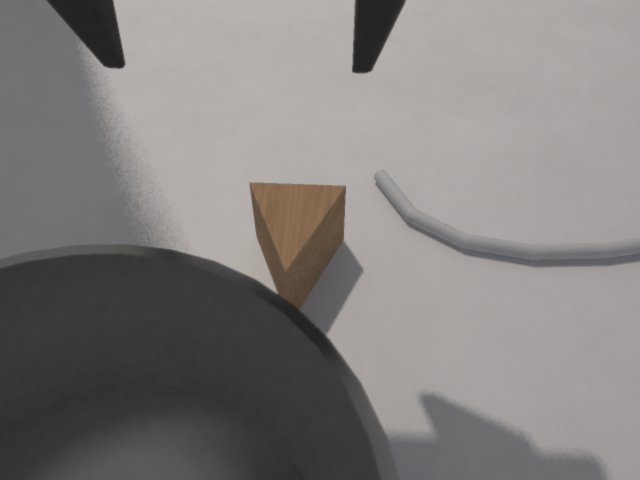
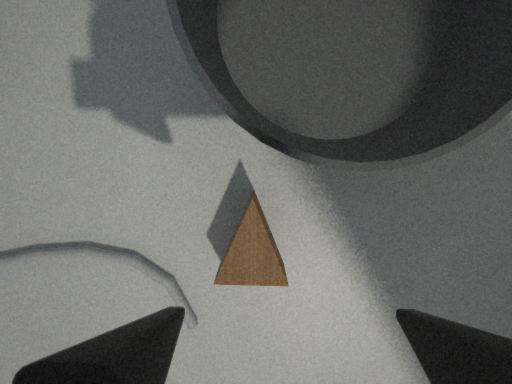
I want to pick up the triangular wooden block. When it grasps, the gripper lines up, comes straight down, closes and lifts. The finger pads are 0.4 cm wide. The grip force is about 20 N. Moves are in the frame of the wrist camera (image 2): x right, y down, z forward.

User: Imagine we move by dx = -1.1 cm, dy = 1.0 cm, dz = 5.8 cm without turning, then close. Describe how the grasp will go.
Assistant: The fingers miss it, and close on air.
